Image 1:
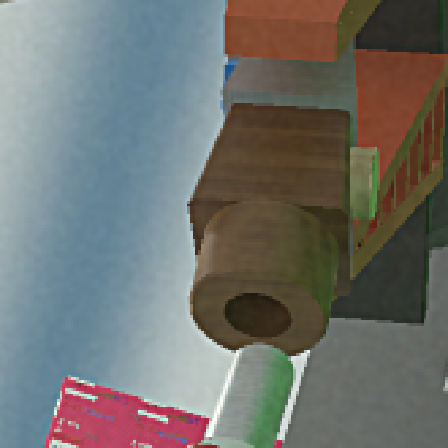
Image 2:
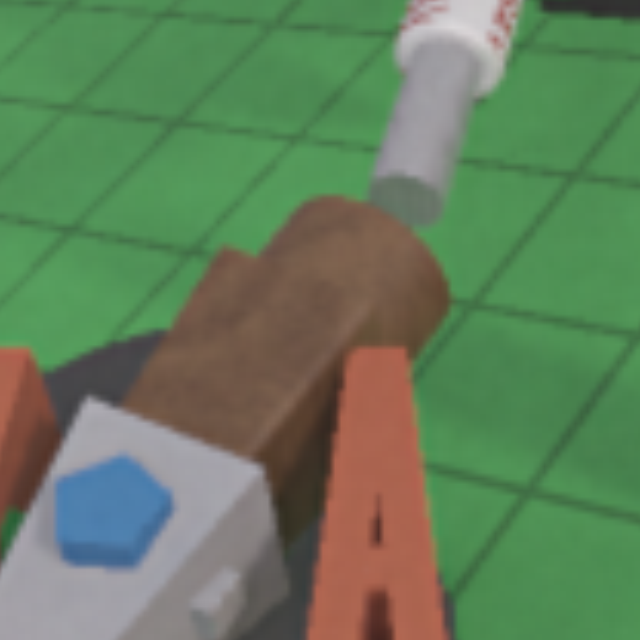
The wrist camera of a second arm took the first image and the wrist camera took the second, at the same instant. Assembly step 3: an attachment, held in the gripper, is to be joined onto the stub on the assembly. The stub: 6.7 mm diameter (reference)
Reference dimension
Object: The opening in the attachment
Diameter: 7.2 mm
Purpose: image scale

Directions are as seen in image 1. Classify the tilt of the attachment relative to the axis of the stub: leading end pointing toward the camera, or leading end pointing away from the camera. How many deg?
away, 16°

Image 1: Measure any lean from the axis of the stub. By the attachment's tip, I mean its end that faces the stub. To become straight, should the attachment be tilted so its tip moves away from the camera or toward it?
It should be tilted so its tip moves toward the camera.

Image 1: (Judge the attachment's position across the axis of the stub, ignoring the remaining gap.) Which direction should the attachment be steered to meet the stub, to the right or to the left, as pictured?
It should be steered to the right.

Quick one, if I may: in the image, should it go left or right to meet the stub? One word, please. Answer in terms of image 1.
right

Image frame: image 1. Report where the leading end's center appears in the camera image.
x=257, y=315

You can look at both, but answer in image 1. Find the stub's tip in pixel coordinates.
x=262, y=371

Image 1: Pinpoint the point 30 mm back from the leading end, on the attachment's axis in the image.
x=298, y=117

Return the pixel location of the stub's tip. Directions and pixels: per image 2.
x=405, y=202

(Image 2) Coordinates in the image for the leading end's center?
x=371, y=263

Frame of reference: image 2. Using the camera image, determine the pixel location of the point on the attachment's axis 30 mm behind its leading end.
x=157, y=540

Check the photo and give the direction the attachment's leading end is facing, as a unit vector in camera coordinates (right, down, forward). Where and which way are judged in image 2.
[0.44, -0.66, 0.61]

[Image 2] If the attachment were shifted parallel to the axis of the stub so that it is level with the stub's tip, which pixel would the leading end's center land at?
x=396, y=182

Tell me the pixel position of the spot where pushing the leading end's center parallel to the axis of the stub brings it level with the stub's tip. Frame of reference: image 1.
x=240, y=365

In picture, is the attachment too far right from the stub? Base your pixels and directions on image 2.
No

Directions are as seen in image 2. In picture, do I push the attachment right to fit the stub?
Yes

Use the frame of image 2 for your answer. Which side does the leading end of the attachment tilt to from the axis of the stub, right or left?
right

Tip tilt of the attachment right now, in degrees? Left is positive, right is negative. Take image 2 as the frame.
-17°
